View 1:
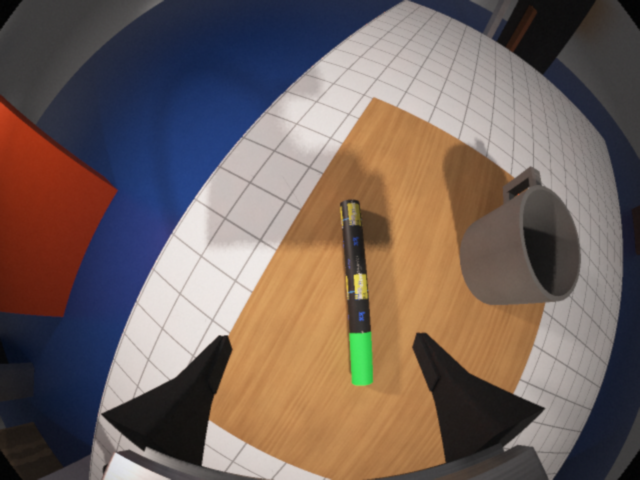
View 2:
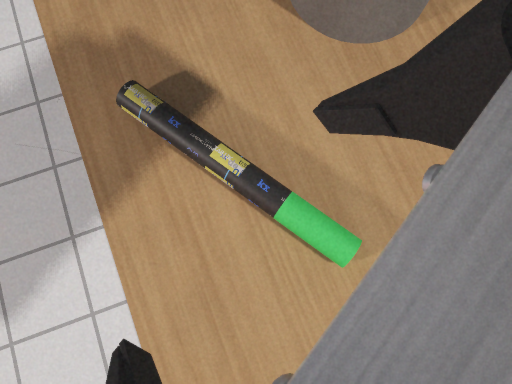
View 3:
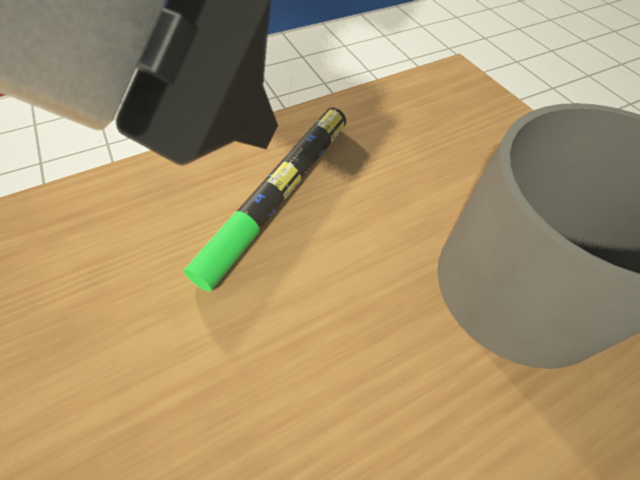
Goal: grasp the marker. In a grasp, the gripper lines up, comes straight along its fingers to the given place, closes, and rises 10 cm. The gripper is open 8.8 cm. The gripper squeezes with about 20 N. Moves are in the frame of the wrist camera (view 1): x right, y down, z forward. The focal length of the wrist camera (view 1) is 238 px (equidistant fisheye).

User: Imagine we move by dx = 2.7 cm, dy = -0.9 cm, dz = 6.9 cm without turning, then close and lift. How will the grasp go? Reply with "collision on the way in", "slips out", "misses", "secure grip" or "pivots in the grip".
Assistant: secure grip

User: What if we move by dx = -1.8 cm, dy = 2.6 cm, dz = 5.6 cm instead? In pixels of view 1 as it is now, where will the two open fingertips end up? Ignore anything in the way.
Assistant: (237, 341) and (357, 343)

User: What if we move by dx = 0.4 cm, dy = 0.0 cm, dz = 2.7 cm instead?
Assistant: (253, 324) and (403, 321)
